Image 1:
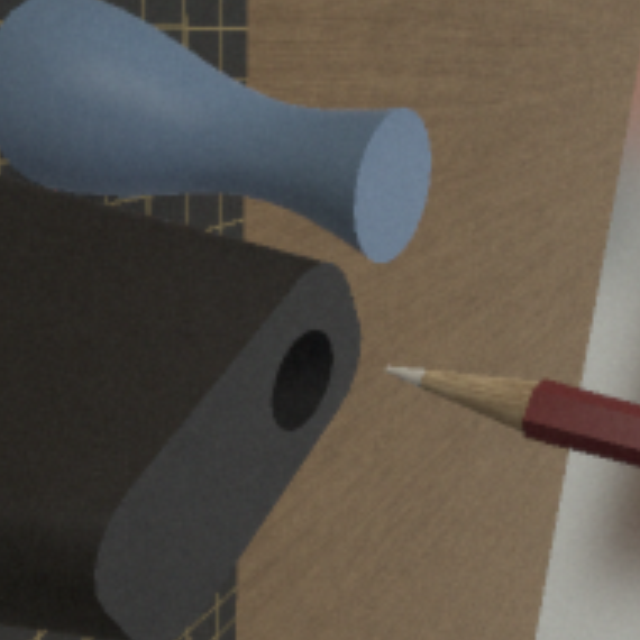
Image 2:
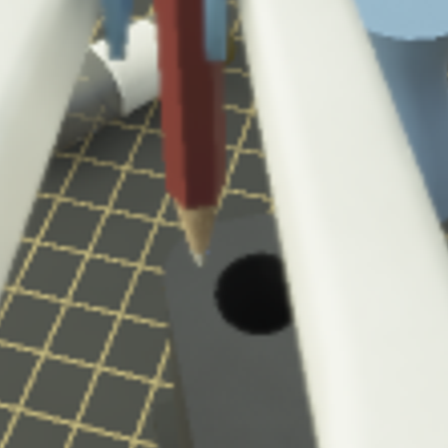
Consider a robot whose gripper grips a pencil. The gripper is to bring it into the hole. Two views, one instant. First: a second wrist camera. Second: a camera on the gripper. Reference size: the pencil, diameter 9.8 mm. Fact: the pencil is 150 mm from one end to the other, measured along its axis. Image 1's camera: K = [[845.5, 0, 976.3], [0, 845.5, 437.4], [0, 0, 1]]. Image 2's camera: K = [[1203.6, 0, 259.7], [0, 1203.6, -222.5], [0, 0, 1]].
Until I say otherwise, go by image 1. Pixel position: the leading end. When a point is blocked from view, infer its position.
[387, 369]
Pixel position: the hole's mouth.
[304, 380]
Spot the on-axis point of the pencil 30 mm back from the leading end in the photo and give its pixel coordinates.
[596, 424]
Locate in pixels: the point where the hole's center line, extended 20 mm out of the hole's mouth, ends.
[444, 412]
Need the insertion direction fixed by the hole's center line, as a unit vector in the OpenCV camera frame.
[-0.93, -0.25, -0.26]
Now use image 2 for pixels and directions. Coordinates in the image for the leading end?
[200, 264]
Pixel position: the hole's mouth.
[260, 292]
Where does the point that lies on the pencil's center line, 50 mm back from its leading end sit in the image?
[190, 57]
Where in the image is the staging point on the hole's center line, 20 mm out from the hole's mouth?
[259, 220]
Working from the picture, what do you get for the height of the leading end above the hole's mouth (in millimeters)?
14.0 mm
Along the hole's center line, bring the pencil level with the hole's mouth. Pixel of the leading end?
[203, 314]
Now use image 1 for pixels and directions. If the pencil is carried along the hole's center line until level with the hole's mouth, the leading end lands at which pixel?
[279, 343]
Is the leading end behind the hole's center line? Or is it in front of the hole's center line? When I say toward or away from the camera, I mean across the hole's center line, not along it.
In front
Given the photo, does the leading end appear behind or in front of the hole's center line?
In front
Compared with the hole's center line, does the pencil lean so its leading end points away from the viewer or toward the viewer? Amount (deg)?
Away, 1°
